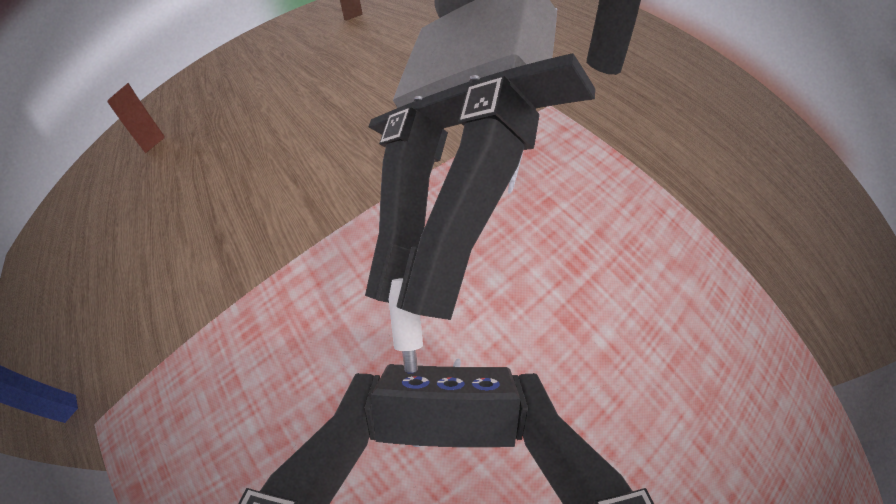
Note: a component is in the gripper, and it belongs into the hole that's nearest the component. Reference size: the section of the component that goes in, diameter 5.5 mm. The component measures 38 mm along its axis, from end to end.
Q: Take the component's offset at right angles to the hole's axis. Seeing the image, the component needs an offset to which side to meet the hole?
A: The right
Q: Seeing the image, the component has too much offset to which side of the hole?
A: The left
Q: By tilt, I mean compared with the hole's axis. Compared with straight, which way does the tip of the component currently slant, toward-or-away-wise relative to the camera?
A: Toward the camera
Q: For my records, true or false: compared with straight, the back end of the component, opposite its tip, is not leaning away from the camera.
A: False
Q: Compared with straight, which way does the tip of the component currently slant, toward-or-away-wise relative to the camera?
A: Toward the camera
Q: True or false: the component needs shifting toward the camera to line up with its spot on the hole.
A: True
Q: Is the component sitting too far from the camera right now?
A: Yes
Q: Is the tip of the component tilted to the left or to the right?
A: The tip is tilted to the right.
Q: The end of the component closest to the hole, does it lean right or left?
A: It leans right.
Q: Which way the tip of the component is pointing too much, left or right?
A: It points too much to the right.
